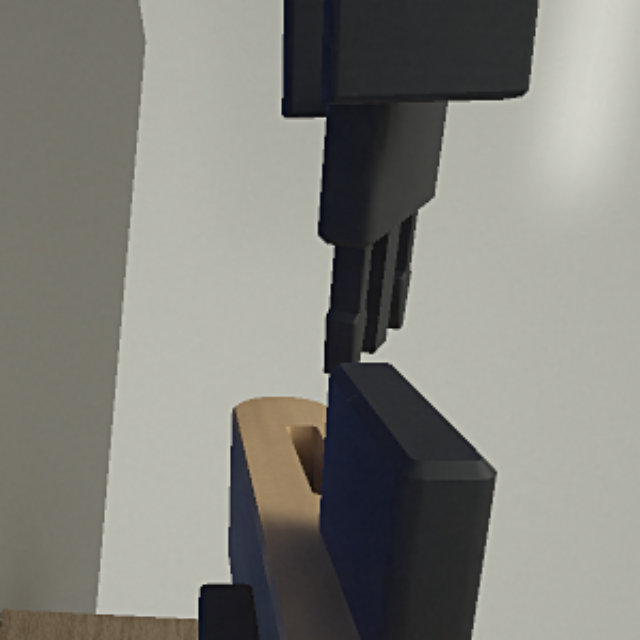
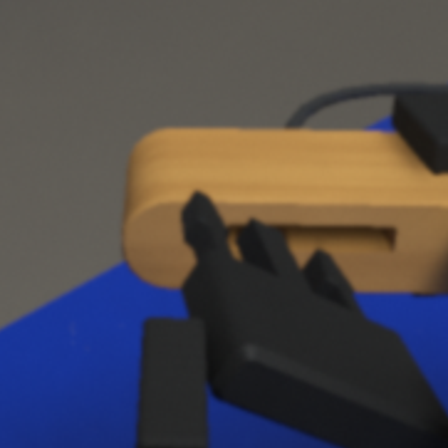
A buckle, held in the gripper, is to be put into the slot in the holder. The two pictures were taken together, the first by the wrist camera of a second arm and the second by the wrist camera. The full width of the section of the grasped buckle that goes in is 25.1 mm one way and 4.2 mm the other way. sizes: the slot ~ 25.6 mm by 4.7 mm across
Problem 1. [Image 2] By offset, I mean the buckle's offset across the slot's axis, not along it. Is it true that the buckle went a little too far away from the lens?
No
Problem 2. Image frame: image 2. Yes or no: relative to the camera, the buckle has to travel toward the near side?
No
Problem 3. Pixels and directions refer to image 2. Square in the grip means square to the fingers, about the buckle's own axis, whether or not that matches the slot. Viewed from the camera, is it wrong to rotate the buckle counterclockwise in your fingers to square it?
No
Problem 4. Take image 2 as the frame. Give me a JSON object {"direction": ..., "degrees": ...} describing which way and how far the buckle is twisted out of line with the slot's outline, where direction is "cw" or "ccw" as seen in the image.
{"direction": "cw", "degrees": 30.3}
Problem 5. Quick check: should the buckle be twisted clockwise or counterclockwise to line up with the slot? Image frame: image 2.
counterclockwise
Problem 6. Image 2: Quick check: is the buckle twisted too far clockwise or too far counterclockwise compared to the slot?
clockwise
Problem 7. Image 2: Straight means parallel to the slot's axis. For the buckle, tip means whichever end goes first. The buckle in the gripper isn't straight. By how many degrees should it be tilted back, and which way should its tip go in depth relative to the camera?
3.0°, tip away from the camera
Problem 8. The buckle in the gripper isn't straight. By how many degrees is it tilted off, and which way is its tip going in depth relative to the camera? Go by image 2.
3.0°, tip toward the camera
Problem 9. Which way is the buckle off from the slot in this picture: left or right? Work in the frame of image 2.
left
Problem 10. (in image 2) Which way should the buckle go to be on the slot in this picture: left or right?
right
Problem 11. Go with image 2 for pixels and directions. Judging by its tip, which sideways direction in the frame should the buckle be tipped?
Right
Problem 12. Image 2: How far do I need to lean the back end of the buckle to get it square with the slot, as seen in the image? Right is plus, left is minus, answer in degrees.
-8.2°
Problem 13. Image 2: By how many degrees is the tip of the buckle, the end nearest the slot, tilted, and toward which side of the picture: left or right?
8.2° to the left
